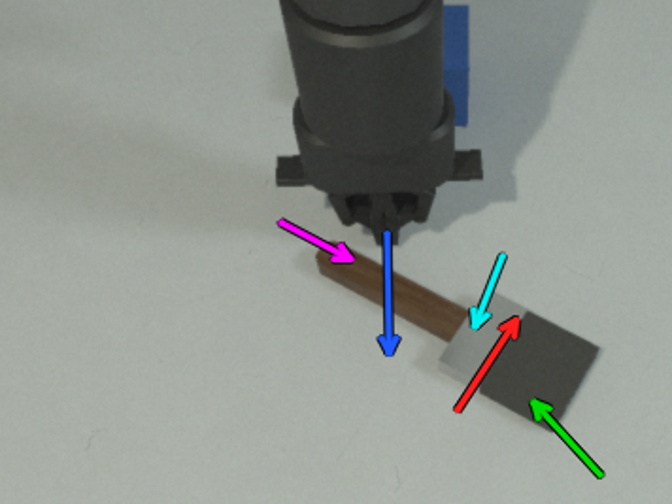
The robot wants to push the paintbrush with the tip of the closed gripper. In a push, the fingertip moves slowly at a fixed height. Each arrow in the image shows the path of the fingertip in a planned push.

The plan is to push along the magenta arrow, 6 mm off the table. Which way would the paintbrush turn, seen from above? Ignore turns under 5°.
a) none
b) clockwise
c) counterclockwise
a
